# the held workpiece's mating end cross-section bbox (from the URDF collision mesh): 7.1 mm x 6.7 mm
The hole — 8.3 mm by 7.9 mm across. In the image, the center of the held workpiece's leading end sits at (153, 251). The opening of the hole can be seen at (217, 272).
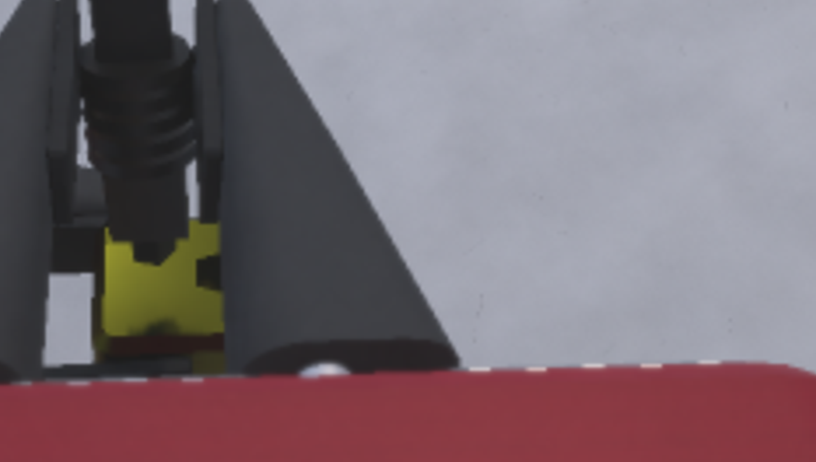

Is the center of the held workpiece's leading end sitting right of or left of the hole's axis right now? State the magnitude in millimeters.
left, 10.4 mm
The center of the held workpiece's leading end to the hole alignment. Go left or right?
right
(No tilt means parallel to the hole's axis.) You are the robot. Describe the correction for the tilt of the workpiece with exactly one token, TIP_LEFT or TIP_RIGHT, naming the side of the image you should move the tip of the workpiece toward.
TIP_LEFT
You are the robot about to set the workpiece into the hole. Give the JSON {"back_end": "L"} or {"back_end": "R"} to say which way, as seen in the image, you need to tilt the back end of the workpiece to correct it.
{"back_end": "R"}
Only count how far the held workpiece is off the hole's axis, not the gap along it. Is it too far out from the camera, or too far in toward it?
Too far in toward the camera, 3.6 mm.
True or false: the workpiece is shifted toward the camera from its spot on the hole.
True
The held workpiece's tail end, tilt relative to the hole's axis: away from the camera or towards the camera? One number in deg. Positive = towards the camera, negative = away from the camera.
-10.6
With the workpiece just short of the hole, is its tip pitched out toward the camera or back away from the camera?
Out toward the camera
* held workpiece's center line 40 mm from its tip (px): (133, 36)
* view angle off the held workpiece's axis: 45.1 degrees
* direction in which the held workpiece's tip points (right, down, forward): [0.01, 0.82, 0.57]
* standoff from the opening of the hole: 11.1 mm
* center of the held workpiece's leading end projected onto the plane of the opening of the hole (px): (153, 290)
